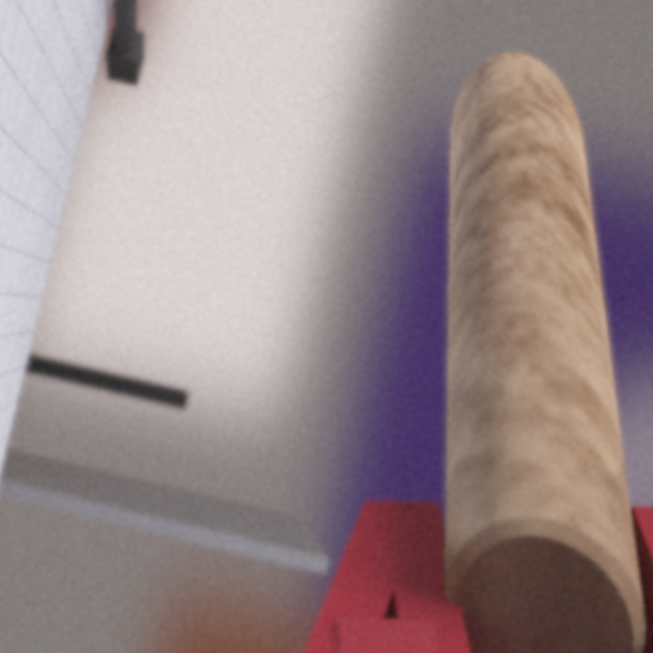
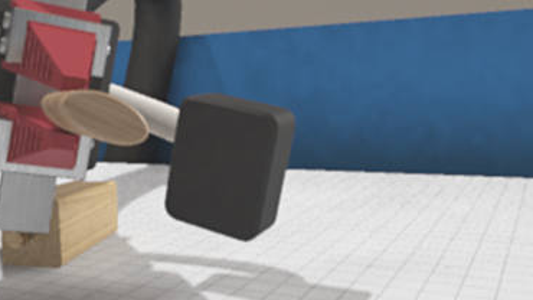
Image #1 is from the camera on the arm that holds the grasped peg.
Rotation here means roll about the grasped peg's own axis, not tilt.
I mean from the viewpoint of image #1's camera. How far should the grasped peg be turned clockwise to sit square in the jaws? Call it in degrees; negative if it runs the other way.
14
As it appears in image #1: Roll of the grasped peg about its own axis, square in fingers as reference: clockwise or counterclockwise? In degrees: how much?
14 degrees counterclockwise
